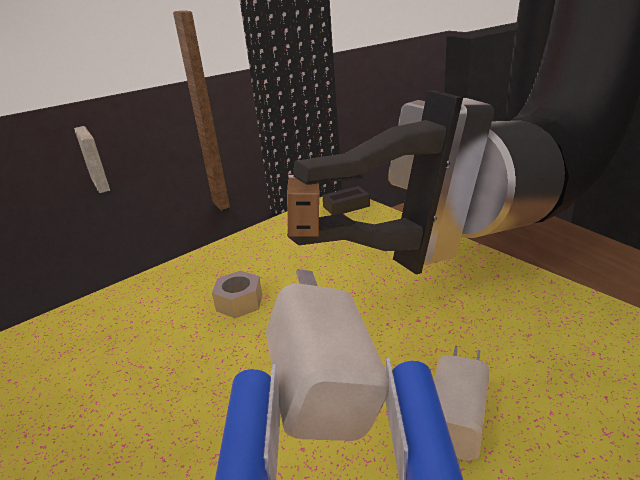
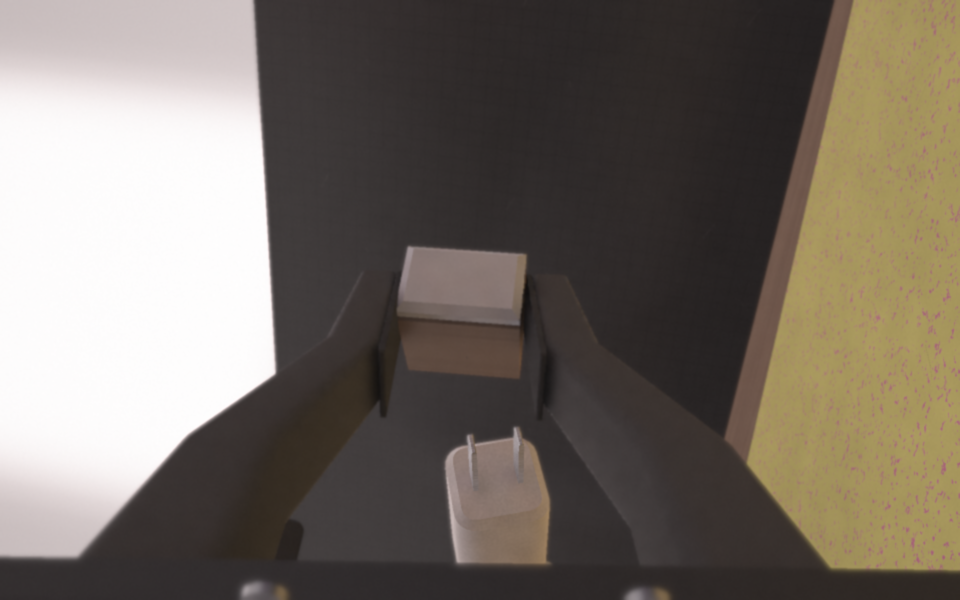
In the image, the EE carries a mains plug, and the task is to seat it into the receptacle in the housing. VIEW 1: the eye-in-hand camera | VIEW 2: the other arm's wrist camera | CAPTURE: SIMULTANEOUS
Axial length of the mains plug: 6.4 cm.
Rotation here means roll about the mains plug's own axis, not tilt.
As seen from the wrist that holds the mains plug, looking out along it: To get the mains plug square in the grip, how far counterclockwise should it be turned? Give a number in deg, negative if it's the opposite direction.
+21

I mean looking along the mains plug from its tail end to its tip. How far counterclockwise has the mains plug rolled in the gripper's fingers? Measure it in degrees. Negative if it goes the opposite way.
-21
